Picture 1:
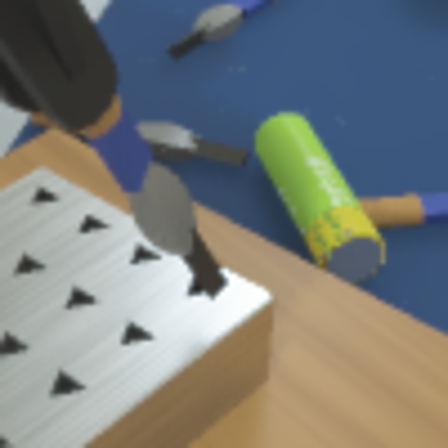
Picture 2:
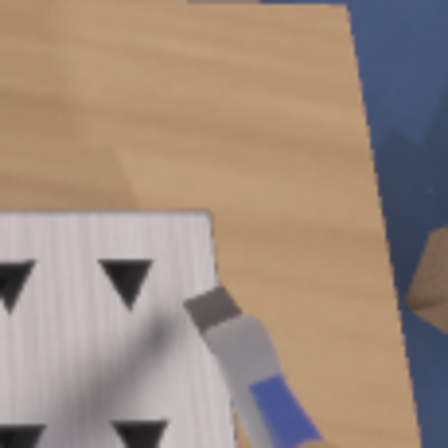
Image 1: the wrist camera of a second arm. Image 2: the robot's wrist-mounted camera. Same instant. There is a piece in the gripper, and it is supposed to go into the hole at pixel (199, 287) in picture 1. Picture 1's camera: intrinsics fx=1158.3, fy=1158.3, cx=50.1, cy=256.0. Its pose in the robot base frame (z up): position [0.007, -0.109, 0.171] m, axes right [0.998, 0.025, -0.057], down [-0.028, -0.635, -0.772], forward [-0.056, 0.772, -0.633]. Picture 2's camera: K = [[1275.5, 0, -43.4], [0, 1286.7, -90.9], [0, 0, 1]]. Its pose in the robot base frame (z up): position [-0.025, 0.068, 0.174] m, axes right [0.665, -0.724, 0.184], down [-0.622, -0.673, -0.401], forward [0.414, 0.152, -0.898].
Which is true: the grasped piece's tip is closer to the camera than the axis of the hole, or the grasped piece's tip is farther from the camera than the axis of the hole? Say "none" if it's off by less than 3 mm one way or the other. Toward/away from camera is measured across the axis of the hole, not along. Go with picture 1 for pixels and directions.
Closer
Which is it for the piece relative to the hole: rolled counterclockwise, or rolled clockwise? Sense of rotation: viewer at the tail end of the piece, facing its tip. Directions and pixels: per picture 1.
Counterclockwise
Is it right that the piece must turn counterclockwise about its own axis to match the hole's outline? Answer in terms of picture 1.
No
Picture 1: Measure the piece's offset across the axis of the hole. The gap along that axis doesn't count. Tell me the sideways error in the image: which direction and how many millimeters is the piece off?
Right, 2.8 mm
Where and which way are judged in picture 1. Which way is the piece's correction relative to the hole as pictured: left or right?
Left
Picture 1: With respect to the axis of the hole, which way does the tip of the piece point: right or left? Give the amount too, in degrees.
23° right
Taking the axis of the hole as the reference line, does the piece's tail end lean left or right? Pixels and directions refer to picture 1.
Left
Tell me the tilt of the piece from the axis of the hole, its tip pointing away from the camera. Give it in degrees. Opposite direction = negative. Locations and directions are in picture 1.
12
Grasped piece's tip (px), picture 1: (215, 289)
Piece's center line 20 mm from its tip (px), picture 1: (168, 218)
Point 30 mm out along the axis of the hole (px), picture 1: (203, 147)
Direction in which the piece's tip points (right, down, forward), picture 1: [0.47, 0.58, 0.66]
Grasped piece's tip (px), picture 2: (207, 304)
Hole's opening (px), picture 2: (127, 277)
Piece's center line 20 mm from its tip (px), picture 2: (250, 372)
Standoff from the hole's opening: 5.9 mm
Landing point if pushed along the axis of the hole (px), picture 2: (187, 311)
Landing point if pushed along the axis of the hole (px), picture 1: (214, 315)
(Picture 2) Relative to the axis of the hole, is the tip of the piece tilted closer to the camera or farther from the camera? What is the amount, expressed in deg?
19° farther
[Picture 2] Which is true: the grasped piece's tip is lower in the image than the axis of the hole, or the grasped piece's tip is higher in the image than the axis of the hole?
Lower
